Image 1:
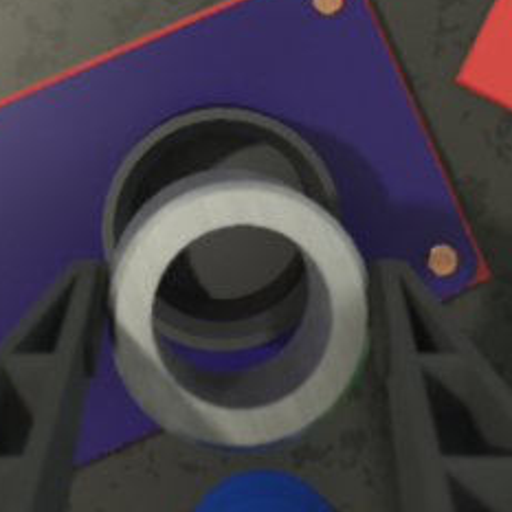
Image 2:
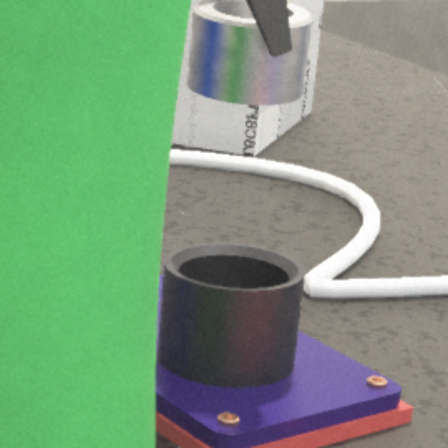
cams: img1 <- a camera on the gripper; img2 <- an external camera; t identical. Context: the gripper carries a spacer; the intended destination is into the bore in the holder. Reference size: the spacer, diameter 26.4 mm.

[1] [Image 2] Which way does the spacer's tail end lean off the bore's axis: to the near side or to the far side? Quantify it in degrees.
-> 3° to the near side

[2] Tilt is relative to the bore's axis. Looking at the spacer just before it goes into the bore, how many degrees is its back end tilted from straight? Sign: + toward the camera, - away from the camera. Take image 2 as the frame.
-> +3°

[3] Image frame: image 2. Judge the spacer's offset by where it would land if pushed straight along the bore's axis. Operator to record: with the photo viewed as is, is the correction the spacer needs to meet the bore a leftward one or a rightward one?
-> Rightward

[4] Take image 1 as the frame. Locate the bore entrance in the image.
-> (222, 228)

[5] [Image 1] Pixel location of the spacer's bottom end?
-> (228, 288)

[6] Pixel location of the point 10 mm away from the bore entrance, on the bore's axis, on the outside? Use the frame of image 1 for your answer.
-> (223, 237)

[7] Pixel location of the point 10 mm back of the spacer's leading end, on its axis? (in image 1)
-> (236, 304)

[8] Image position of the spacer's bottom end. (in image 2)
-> (244, 87)

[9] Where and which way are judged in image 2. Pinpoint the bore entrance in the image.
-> (234, 265)

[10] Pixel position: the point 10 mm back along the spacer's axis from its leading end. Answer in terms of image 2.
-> (249, 43)

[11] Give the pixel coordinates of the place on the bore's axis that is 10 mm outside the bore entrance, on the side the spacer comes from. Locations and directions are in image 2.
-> (238, 225)

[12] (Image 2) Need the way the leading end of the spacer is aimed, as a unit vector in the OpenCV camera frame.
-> [-0.07, 0.87, 0.48]

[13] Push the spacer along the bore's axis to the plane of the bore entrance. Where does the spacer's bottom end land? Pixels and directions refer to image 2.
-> (228, 265)

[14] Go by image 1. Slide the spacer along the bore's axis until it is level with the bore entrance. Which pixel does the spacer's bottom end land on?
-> (223, 240)
